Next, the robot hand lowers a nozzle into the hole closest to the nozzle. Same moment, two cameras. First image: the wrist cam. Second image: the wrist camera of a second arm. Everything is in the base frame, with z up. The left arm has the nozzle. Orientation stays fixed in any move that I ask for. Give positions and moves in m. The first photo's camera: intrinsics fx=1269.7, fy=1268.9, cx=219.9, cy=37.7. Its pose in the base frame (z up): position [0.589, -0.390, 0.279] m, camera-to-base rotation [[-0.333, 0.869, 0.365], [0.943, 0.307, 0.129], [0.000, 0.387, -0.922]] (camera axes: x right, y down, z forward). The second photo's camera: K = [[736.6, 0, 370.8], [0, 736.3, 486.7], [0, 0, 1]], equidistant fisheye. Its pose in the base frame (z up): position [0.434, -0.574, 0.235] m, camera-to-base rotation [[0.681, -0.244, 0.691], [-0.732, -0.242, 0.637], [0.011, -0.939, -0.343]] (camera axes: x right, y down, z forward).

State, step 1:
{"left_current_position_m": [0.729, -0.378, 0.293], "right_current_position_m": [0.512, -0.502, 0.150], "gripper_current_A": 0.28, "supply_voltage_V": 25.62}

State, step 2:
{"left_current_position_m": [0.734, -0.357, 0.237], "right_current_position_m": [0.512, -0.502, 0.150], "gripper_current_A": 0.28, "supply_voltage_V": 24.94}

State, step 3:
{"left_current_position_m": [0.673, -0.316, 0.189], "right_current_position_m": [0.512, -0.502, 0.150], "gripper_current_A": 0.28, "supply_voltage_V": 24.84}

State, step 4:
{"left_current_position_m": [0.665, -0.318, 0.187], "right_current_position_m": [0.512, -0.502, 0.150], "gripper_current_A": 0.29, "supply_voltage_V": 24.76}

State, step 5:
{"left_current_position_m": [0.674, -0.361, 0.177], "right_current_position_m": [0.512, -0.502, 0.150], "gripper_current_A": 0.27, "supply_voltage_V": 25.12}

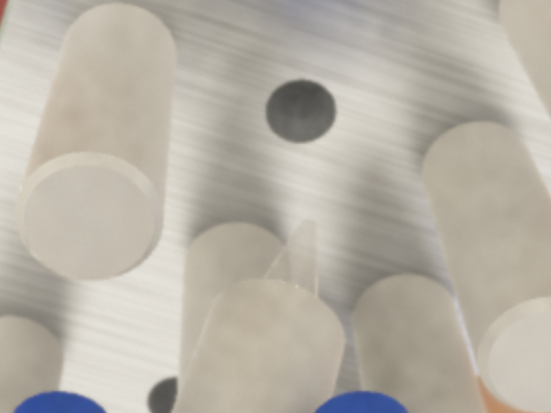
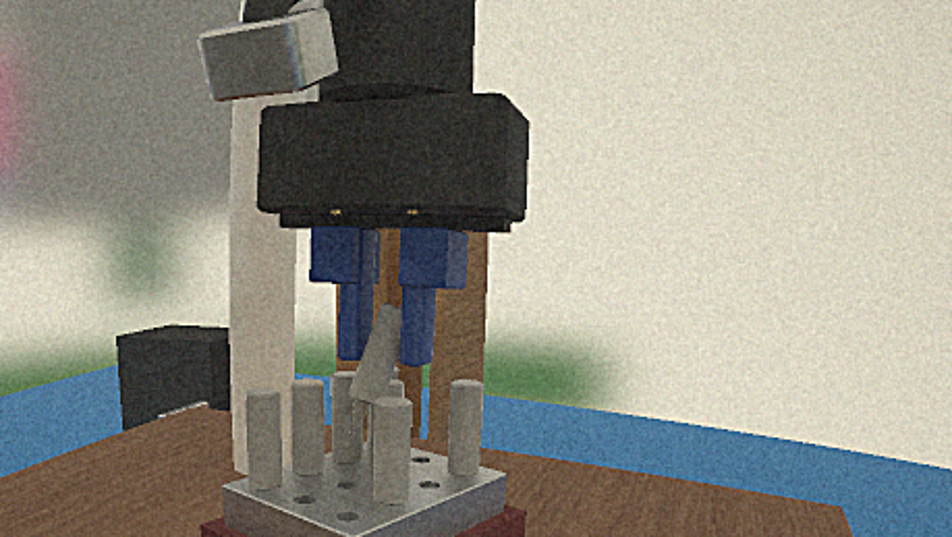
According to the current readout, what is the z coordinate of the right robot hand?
0.150
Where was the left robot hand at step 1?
[0.729, -0.378, 0.293]
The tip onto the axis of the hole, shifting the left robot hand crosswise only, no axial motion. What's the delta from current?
[-0.004, -0.001, 0.000]
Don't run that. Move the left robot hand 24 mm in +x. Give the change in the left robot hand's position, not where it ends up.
[0.024, 0.000, 0.000]
